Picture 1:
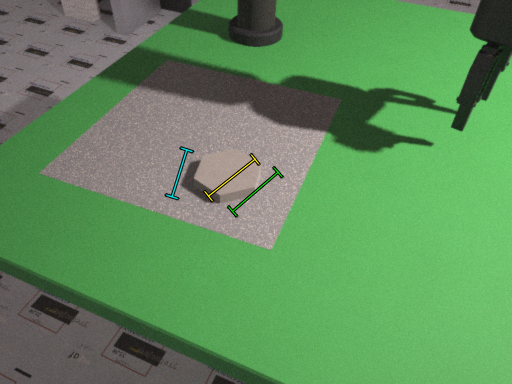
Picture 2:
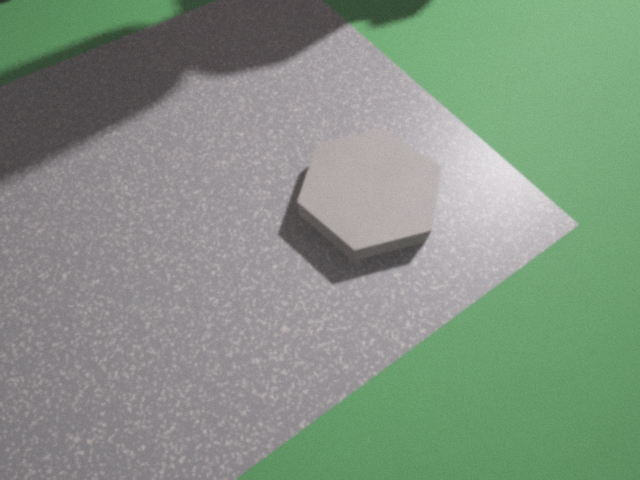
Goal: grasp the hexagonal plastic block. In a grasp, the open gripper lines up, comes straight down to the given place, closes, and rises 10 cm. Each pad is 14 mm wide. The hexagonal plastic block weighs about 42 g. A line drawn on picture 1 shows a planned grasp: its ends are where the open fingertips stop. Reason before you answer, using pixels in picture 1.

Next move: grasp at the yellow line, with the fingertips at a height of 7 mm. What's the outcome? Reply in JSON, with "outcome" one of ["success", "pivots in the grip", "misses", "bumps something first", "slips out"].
Open fingertips: [208, 196] and [255, 159]
Way in: clear.
The fingers overlap it by 6 mm from their tips.
Width at the pads: 65 mm
Once gripped, the pads press on it head-on.
Weight: about 42 g
Center of mass: [228, 174], 6 mm horizontally from the middle of where it's gripped
The pads can hold that.
Answer: {"outcome": "success"}
